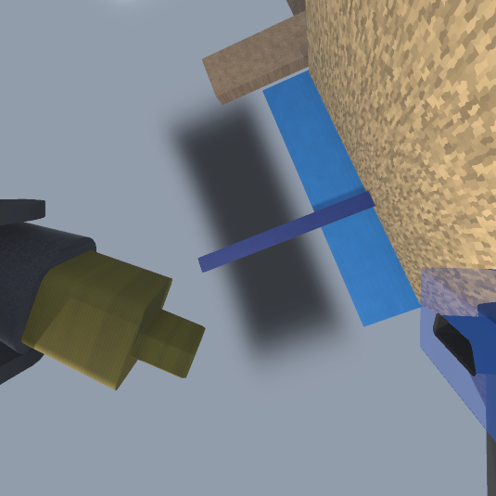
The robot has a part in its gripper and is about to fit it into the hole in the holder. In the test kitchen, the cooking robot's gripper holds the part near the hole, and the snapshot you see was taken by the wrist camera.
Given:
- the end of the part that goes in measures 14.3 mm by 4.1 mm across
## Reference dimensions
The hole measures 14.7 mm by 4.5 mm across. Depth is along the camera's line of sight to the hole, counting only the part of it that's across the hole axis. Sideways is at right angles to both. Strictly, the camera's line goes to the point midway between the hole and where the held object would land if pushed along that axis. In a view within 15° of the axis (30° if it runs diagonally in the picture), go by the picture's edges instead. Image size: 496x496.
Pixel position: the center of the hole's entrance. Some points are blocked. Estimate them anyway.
[452, 339]
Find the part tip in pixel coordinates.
[197, 349]
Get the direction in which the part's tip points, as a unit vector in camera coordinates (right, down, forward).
[0.93, 0.35, -0.07]
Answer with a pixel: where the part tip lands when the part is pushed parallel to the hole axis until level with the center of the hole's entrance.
[453, 361]
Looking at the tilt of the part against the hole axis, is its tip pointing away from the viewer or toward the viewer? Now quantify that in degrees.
away, 9.7°
